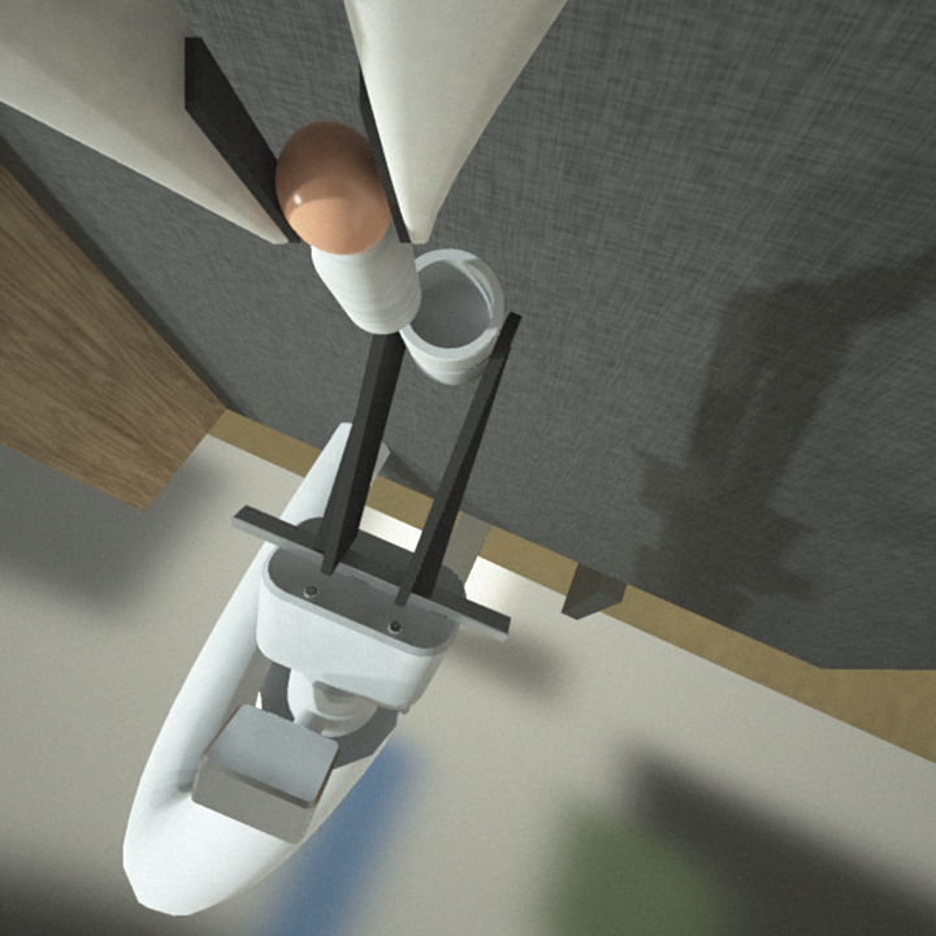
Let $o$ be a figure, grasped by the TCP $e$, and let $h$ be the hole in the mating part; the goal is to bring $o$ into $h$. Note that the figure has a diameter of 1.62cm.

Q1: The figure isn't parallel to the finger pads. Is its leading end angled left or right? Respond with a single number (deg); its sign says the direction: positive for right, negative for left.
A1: -2
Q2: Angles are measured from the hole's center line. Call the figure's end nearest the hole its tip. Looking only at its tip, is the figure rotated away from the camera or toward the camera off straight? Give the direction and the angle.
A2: Away from the camera, 2°
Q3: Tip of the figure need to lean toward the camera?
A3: Yes
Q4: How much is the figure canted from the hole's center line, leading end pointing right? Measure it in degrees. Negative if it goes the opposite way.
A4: -1
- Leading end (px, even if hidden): [382, 296]
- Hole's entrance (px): [449, 304]
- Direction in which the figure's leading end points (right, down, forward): [-0.03, -0.02, 1.00]
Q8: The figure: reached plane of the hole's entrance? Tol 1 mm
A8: No
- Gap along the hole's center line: 0.0087 m
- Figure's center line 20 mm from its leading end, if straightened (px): [358, 247]
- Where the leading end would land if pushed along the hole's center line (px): [390, 311]
